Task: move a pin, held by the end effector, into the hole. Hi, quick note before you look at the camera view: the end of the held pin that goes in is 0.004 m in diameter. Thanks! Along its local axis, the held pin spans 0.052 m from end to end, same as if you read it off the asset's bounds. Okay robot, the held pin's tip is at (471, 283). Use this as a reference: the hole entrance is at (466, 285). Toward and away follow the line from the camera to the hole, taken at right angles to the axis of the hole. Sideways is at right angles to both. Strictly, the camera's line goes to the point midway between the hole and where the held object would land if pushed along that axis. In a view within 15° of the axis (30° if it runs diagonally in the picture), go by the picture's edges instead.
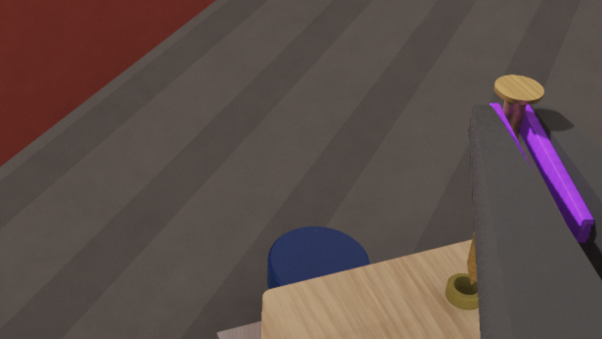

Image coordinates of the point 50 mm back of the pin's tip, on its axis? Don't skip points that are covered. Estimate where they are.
(517, 96)
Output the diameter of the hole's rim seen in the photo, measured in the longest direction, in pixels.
26 px
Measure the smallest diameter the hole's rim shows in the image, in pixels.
18 px
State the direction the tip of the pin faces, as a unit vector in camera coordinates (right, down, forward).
[-0.01, 0.83, 0.55]
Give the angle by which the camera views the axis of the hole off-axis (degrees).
46°
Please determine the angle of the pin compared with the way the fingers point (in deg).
90°
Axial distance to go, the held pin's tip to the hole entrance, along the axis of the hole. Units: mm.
4.4 mm
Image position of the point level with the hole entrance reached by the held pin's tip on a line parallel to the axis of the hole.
(468, 297)
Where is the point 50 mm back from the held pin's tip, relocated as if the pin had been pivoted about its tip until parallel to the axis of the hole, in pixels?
(517, 96)
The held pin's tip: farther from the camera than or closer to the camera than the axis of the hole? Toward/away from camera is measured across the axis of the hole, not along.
Closer
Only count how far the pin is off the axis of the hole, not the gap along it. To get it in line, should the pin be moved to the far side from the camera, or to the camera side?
To the far side from the camera, 3.5 mm.
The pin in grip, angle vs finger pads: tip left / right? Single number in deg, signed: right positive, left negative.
0
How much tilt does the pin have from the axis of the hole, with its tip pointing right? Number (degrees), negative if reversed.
0
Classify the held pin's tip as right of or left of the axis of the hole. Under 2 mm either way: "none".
none
